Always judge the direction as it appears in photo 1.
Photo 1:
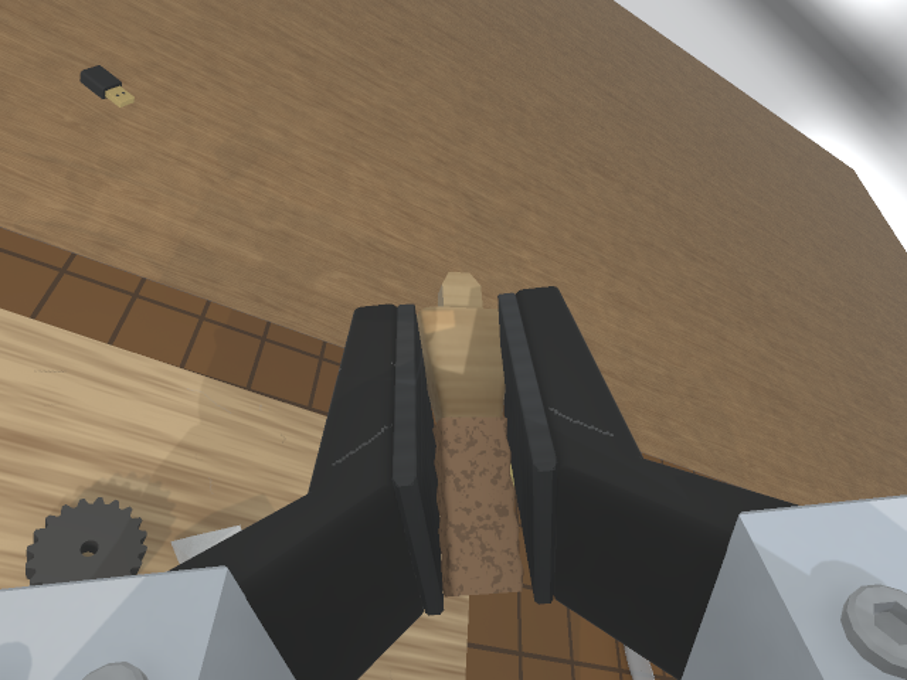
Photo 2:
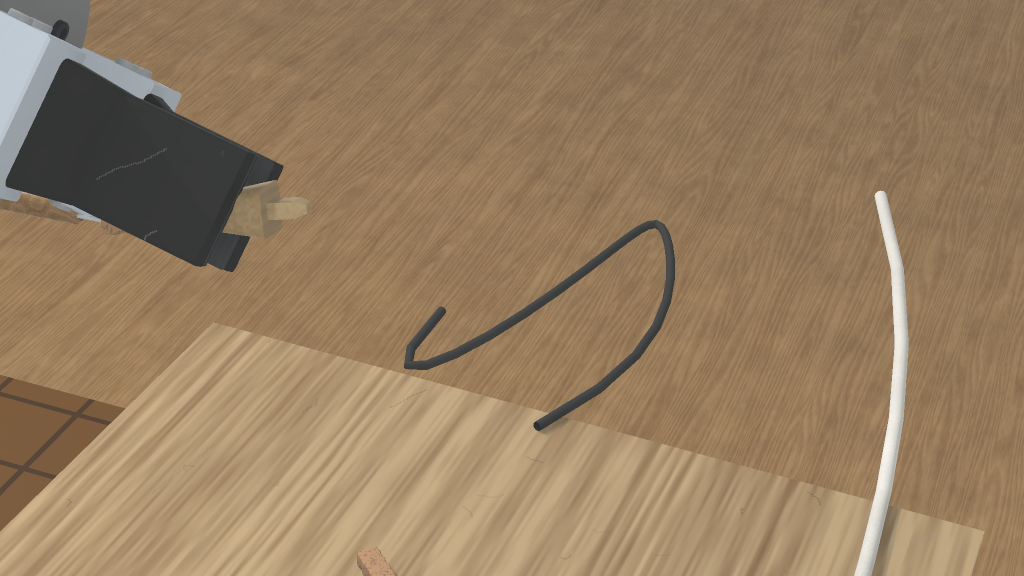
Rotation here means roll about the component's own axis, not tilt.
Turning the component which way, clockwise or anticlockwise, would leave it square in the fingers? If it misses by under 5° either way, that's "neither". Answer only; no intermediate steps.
anticlockwise
